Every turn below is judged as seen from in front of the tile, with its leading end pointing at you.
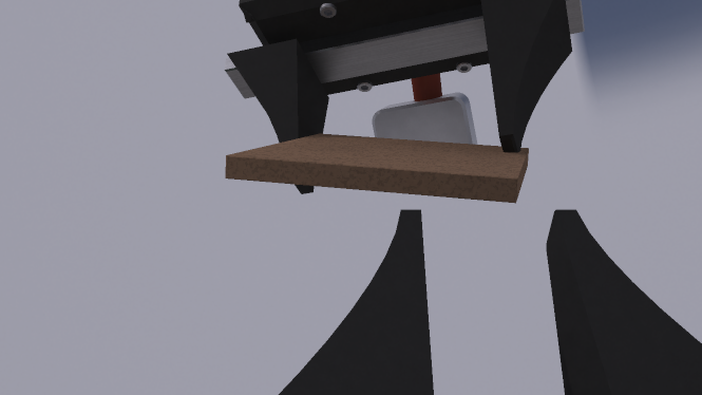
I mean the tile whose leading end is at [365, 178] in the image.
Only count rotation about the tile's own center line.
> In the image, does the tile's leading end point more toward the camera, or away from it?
toward
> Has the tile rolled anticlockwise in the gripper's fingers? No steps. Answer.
no
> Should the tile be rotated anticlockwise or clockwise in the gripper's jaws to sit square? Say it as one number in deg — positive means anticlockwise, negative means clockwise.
14
